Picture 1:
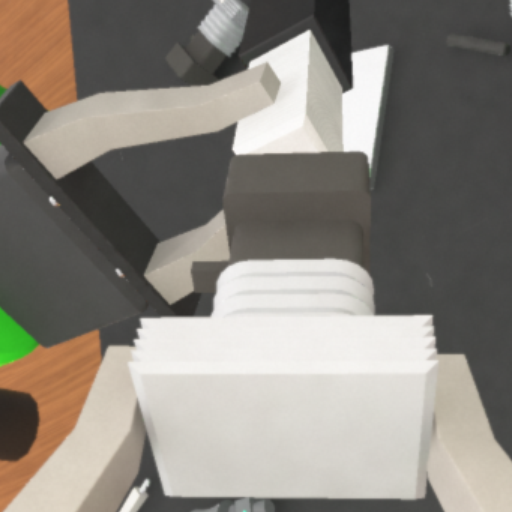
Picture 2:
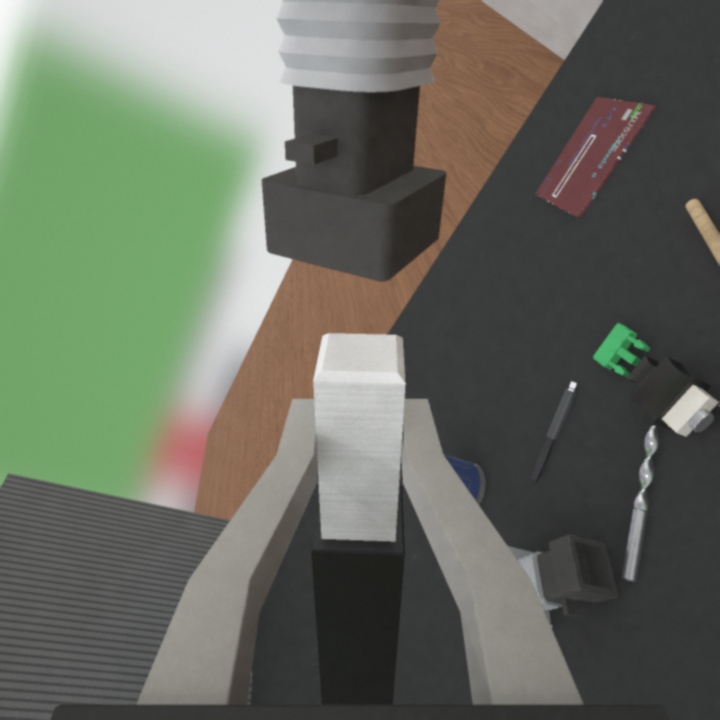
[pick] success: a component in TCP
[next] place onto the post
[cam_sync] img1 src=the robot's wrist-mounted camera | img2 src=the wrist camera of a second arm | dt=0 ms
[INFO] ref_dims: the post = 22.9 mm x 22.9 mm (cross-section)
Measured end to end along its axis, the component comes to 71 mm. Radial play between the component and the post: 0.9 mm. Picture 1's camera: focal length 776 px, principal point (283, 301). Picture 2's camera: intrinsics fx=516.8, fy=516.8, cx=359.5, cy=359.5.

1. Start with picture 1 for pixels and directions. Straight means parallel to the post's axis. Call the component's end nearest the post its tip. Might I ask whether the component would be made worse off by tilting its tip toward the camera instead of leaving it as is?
Yes
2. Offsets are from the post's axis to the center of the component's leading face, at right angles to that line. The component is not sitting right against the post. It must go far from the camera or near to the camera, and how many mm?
Far from the camera, by 4.6 mm.
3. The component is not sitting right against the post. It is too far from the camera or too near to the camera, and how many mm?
Too near to the camera, by 4.6 mm.
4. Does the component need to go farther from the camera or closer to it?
Farther from the camera, by 4.6 mm.
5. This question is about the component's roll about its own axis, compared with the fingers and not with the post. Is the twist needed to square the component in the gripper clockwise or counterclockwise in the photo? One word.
clockwise
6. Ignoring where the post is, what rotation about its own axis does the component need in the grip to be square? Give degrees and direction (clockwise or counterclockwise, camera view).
4° clockwise
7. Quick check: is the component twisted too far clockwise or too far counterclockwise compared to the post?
clockwise
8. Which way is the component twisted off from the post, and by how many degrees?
Clockwise, 26°
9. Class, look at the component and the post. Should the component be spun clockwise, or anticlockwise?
anticlockwise
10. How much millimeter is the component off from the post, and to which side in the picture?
4.1 mm to the right
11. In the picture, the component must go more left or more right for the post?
More left
